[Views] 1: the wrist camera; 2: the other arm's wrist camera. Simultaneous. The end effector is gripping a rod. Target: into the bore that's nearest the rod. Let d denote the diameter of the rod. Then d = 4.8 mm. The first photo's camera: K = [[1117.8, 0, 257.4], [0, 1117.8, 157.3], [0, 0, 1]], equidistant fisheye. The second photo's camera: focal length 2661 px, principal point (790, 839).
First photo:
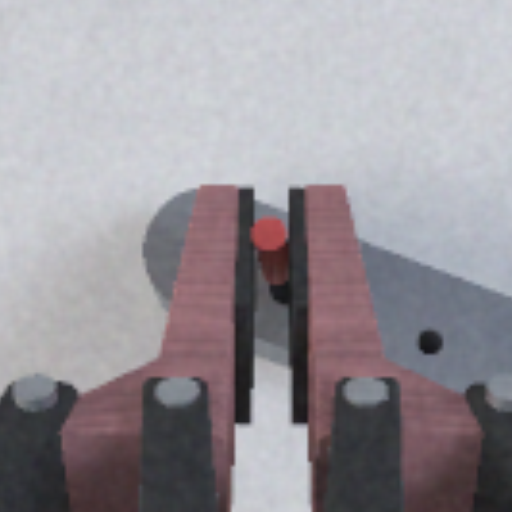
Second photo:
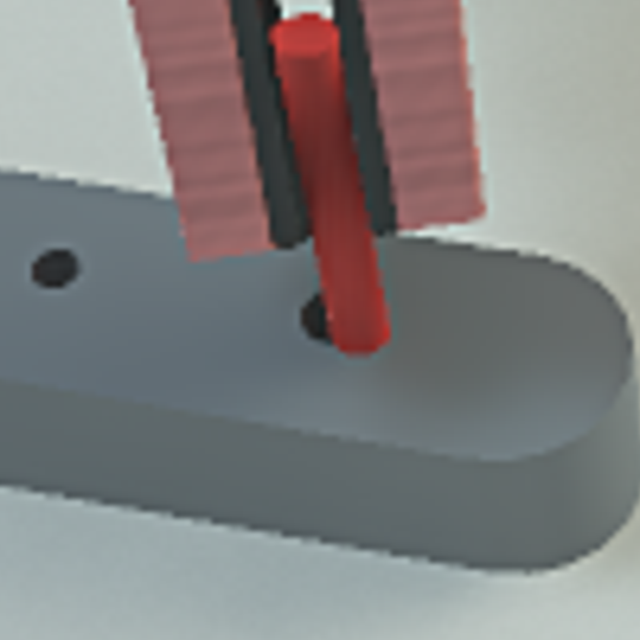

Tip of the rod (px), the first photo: (276, 270)
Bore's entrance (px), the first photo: (287, 287)
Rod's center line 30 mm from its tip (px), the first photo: (269, 233)
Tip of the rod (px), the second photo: (361, 334)
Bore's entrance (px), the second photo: (336, 315)
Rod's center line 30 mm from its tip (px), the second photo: (305, 34)
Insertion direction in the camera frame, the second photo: [0.02, 0.48, 0.88]
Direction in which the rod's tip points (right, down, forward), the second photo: [0.00, 0.57, 0.82]
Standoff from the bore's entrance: 0.4 mm
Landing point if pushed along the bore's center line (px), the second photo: (361, 337)
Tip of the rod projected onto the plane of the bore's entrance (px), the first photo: (276, 271)
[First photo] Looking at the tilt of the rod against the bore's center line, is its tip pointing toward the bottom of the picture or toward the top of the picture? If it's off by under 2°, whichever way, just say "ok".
Up
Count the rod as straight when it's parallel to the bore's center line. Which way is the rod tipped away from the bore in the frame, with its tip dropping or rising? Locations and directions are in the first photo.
rising
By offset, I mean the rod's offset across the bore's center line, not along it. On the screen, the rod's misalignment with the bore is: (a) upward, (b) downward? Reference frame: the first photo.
(a) upward
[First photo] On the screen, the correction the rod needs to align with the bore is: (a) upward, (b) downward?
(b) downward
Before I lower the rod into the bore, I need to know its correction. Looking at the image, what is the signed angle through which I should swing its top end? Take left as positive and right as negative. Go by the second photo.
3°
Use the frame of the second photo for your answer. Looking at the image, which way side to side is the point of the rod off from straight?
Left
